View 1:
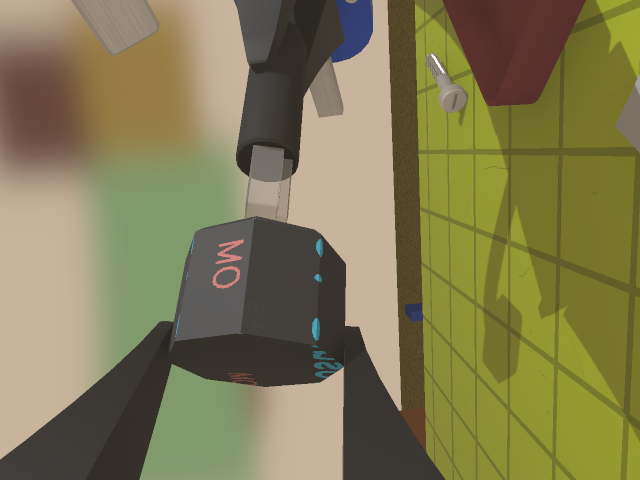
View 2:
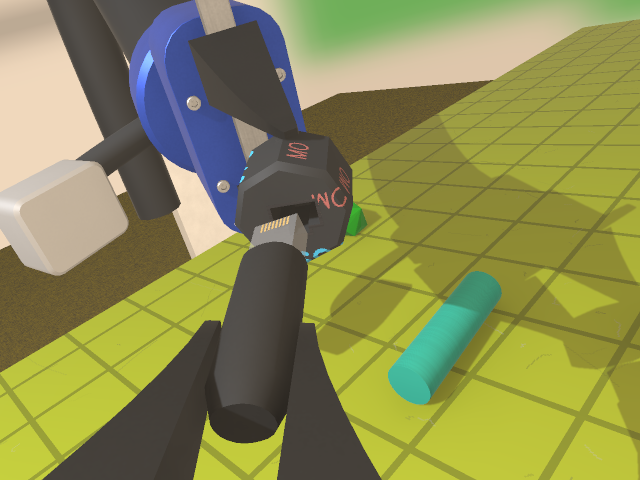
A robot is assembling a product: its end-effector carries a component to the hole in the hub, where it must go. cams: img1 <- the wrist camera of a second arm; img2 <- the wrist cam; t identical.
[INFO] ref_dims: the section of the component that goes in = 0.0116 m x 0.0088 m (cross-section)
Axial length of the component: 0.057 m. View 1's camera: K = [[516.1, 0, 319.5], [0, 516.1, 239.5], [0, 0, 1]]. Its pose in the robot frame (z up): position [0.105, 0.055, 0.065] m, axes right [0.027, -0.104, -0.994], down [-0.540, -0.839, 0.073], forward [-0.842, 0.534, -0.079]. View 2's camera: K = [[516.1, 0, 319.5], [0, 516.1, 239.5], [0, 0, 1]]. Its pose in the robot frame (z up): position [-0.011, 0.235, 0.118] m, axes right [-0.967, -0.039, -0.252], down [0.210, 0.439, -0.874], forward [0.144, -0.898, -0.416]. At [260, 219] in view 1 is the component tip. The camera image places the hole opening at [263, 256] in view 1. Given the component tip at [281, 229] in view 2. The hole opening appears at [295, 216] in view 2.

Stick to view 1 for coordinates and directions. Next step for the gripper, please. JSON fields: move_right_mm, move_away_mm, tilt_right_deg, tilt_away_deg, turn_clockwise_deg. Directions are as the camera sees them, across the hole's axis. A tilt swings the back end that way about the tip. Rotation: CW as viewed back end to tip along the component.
{"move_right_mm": 1.4, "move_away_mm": 2.5, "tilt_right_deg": 0, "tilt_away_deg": 0, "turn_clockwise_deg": 11}
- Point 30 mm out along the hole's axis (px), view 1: [275, 144]
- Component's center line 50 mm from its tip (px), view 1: [279, 55]
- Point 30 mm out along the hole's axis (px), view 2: [283, 289]
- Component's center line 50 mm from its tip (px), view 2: [250, 390]
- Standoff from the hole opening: 7 mm
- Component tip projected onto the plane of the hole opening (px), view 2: [284, 214]
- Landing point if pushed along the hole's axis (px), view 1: [257, 250]
